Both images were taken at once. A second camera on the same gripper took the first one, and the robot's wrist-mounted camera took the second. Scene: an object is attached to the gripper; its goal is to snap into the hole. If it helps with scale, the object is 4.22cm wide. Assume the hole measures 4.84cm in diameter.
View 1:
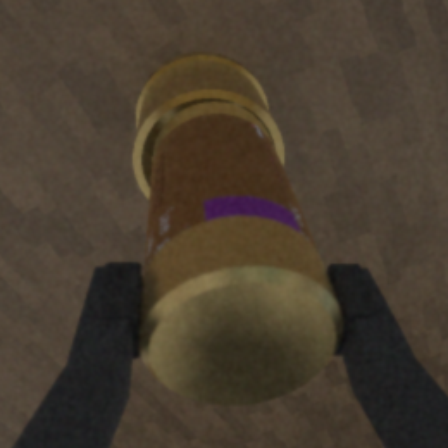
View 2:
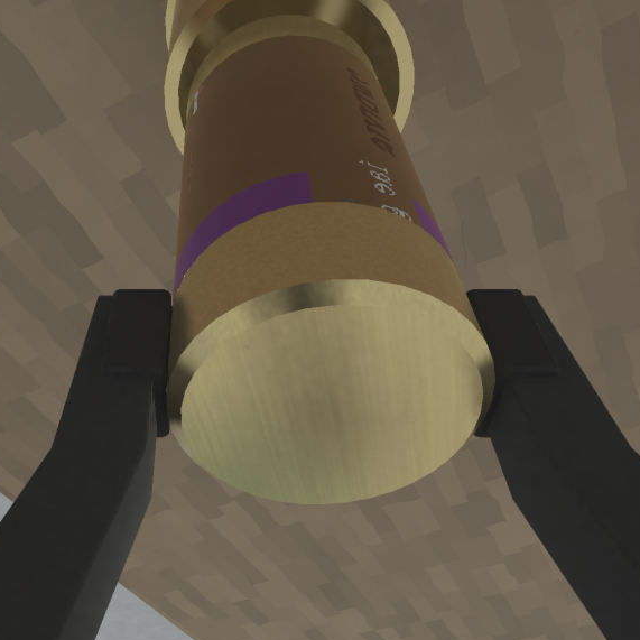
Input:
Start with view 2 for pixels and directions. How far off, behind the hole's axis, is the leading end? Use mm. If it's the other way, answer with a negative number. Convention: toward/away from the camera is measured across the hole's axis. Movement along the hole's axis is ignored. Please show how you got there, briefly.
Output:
View 2: leading end at (282, 111), hole at (288, 99)
View 1: leading end at (213, 155), hole at (209, 161)
Let g be the gap along the axis, d the offset away from view 2's camera, and s the offset to the right in view 2
s ≈ -1.7 mm
In view 2 it looks 2.0 mm out along the axis: 0.42 g + 0.91 d + 0.01 s = 2.0
In view 1 it looks -1.9 mm out along the axis: 0.44 g - 0.89 d + 0.04 s = -1.9
Solving: g = 0.2 mm, d = 2.1 mm
=> 2.1
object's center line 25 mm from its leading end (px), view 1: (219, 190)
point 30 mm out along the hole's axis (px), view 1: (215, 205)
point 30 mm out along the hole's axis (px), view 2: (300, 168)
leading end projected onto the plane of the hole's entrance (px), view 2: (282, 110)
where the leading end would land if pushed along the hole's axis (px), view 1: (213, 155)

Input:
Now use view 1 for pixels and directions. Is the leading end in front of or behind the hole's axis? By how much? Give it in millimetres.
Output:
in front, 2.2 mm
